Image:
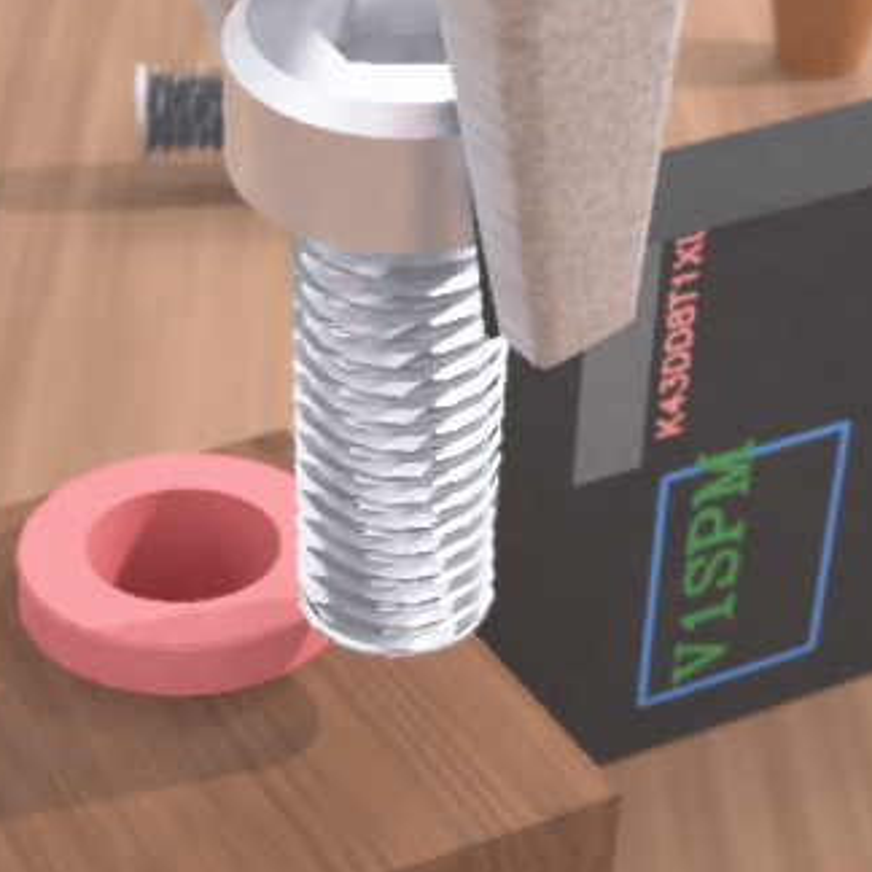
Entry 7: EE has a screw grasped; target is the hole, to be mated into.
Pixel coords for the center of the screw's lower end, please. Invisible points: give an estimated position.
(393, 595)

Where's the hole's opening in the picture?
(183, 543)

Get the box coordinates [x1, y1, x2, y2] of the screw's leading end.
[304, 535, 483, 658]

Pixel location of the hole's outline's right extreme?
(281, 543)

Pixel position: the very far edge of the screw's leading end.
(390, 535)

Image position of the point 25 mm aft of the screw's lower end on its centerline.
(399, 348)

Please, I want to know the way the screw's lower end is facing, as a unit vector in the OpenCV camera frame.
[0.04, 0.73, 0.68]

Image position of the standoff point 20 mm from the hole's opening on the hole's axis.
(176, 344)

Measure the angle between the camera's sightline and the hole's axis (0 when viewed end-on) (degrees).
54°

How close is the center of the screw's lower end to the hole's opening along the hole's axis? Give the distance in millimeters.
4.6 mm

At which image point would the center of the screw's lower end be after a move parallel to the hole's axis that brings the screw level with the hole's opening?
(392, 640)

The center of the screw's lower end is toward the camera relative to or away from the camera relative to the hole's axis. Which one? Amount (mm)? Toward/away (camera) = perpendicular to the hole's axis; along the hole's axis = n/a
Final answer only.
toward, 13.7 mm

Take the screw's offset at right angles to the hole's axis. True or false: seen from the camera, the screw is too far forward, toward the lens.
True

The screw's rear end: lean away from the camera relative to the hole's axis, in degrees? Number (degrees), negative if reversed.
-7
